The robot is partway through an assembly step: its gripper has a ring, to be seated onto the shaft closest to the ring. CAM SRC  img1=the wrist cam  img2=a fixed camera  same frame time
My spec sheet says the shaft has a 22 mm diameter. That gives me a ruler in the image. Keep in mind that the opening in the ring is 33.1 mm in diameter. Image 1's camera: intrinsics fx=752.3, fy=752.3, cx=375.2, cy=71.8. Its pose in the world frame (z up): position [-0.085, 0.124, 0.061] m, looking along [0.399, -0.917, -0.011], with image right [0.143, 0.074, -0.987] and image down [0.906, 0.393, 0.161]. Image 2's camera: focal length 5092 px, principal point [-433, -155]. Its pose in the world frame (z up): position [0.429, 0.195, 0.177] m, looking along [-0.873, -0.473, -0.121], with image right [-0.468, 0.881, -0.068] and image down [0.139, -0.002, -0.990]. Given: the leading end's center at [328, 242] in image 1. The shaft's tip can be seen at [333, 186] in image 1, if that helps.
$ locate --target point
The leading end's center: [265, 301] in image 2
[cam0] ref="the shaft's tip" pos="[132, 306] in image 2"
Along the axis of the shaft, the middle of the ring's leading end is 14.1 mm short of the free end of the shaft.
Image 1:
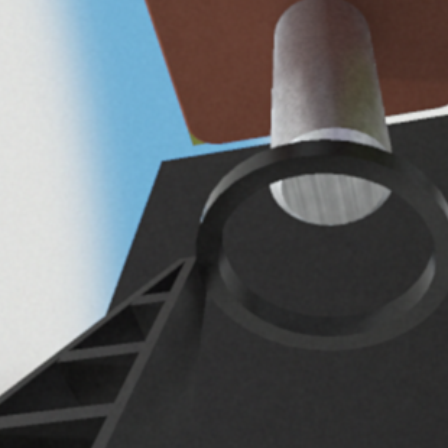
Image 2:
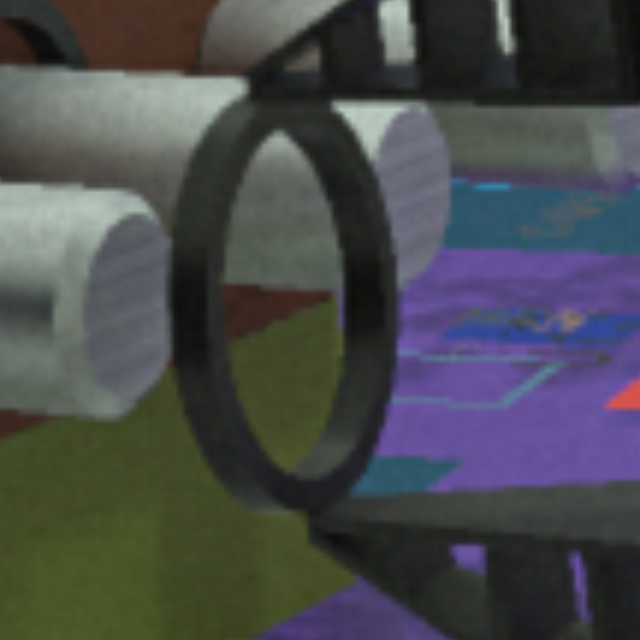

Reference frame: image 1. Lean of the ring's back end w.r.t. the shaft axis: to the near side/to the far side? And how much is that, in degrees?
near side, 2 degrees
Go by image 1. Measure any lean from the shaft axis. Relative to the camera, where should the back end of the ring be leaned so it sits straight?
Away from the camera
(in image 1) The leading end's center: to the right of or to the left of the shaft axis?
left
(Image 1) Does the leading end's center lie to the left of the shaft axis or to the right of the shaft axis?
left
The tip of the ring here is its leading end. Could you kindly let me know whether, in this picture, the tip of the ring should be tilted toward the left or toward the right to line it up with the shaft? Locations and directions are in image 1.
The tip should be tilted toward the left.
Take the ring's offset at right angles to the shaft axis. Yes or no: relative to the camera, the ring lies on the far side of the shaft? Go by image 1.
No
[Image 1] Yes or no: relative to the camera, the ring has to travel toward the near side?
No
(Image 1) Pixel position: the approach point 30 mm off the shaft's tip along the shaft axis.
[343, 327]
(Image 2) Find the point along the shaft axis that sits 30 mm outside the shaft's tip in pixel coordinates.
[413, 330]
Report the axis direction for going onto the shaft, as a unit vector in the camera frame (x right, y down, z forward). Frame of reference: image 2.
[-0.80, -0.02, 0.60]
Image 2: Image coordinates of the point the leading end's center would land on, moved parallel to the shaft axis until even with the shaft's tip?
[136, 291]
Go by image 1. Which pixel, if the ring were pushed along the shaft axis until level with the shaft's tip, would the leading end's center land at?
[324, 183]
